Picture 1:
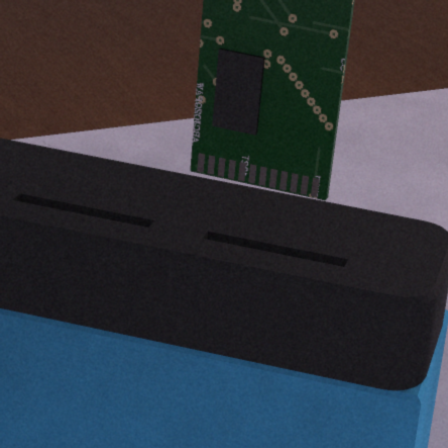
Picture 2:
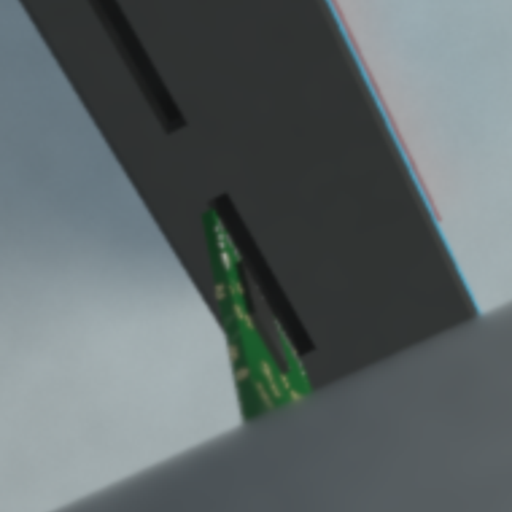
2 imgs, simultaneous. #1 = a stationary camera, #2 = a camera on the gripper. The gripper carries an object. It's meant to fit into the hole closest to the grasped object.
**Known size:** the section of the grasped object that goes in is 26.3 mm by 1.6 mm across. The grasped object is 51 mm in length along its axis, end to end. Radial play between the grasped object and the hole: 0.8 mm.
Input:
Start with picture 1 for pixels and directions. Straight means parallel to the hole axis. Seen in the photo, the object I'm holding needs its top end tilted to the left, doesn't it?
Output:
Yes

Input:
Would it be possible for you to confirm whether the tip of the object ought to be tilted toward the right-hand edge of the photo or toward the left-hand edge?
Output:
It ought to be tilted toward the right-hand edge.

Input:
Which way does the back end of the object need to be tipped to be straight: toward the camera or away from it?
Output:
The back end needs to be tipped toward the camera.

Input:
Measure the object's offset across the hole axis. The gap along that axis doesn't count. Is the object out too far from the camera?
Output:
Yes

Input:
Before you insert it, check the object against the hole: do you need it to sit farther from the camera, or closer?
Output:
Closer

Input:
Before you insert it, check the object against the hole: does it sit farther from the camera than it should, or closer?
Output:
Farther

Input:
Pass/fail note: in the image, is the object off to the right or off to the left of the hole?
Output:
Off to the left

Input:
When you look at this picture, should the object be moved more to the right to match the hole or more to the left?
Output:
right

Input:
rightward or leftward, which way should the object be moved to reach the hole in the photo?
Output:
rightward
